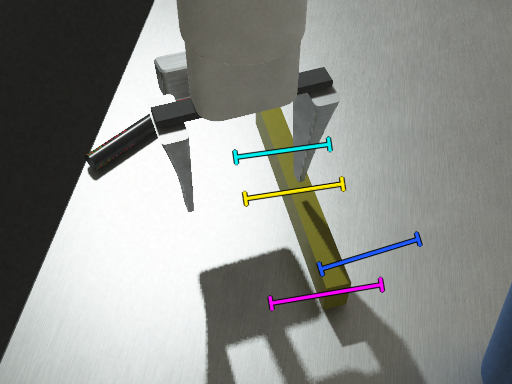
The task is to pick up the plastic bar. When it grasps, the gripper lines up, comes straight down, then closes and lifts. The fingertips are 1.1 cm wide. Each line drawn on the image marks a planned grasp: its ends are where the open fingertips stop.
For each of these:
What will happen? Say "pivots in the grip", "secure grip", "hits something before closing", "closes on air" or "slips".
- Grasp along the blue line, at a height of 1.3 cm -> hits something before closing
